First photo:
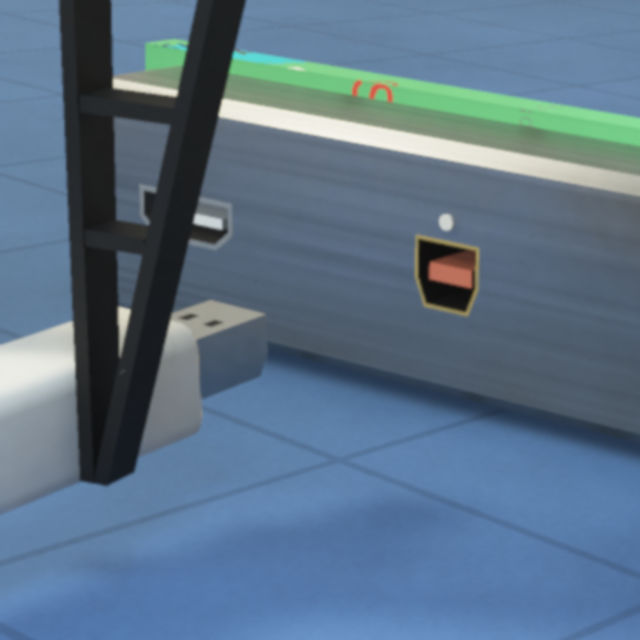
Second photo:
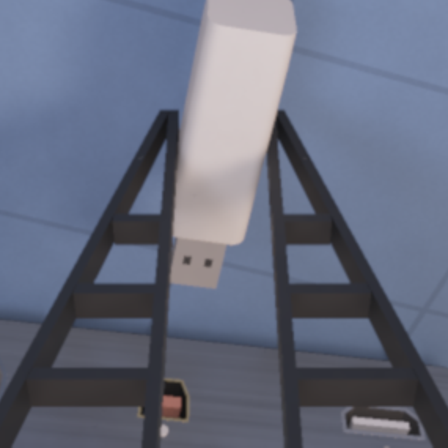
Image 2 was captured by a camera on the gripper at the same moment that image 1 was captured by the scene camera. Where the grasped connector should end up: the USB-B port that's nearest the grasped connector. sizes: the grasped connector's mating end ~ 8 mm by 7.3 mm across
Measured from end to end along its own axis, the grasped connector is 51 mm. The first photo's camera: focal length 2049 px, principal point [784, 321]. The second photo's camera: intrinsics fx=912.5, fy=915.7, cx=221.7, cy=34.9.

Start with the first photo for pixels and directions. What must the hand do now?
Swing the grasped connector's back end 2° up in the image and 2° closer to the camera, pivoting on its leading end. Then slide it straight in.
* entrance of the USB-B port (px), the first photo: [446, 276]
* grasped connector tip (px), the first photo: [241, 338]
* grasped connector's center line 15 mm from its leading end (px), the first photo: [135, 377]
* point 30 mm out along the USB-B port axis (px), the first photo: [278, 330]
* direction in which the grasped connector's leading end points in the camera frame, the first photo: [0.50, -0.26, 0.83]
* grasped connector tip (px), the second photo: [192, 270]
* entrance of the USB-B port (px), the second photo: [164, 398]
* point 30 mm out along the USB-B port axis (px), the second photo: [186, 291]
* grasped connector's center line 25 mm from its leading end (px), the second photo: [218, 154]
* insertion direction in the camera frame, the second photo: [-0.16, 0.83, 0.54]
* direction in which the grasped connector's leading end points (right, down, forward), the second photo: [-0.18, 0.85, 0.49]
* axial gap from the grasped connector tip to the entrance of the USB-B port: 35 mm
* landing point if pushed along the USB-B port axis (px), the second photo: [165, 399]
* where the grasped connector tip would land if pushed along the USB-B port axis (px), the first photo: [444, 274]
